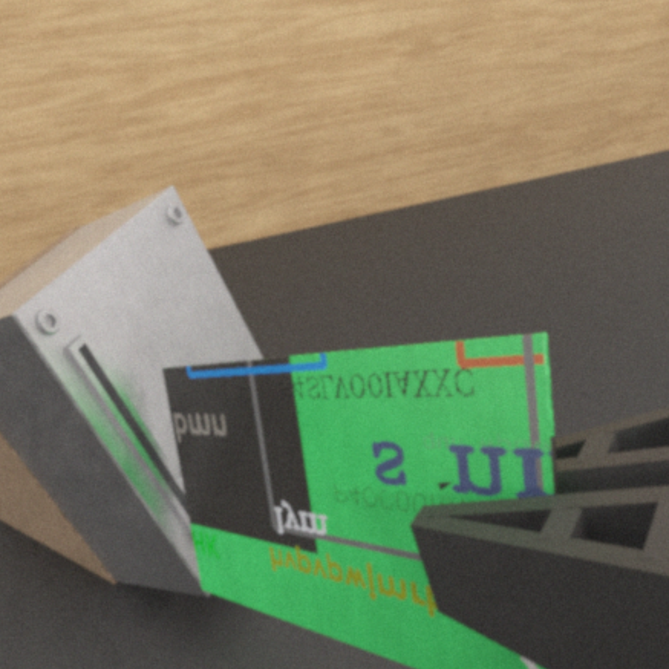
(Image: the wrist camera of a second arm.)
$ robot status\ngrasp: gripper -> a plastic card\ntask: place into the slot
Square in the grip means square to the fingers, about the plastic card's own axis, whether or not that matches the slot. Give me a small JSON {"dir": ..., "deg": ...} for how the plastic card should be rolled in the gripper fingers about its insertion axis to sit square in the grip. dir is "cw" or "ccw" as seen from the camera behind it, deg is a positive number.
{"dir": "ccw", "deg": 16.0}

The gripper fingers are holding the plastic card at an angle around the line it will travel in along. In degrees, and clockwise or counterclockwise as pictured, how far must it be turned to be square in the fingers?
16.0 degrees, counterclockwise

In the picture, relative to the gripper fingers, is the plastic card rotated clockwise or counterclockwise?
It's rotated clockwise.

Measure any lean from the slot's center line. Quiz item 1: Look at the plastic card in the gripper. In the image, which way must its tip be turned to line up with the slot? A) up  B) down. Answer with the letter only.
B

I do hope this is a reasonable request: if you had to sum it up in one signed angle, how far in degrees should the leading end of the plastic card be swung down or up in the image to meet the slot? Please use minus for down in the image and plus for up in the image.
-4.7°

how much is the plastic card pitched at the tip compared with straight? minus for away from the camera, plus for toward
-9.3°

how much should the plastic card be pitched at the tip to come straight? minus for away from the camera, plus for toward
+9.3°

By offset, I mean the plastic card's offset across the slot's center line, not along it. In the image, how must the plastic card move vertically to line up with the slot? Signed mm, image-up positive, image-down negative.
+8.5 mm

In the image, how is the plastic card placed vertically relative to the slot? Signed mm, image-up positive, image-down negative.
-8.5 mm

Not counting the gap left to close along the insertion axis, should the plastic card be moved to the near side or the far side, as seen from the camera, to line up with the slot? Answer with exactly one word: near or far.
near

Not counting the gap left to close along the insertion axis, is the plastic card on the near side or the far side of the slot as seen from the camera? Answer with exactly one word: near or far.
far

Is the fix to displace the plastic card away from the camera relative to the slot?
No

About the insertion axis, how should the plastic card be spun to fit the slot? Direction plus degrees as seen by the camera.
CCW 25.9°

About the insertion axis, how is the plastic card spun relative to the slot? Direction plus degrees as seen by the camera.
CW 25.9°
